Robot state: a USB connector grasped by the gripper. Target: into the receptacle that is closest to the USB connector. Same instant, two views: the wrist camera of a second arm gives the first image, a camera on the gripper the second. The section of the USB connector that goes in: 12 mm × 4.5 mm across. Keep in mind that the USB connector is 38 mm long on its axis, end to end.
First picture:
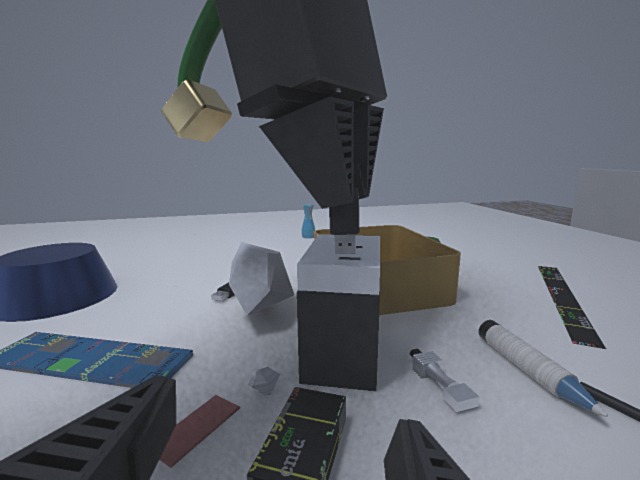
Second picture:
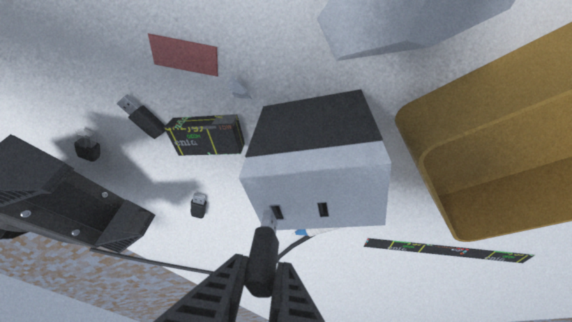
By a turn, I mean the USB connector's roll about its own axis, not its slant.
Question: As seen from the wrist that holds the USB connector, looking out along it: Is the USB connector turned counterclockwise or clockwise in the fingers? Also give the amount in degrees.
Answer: Counterclockwise, 23°

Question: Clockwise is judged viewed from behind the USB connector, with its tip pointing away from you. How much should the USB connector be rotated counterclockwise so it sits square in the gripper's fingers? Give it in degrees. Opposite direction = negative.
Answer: -23

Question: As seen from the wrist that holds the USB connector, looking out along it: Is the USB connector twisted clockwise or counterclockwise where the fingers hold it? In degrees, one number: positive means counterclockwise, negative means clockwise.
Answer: 23
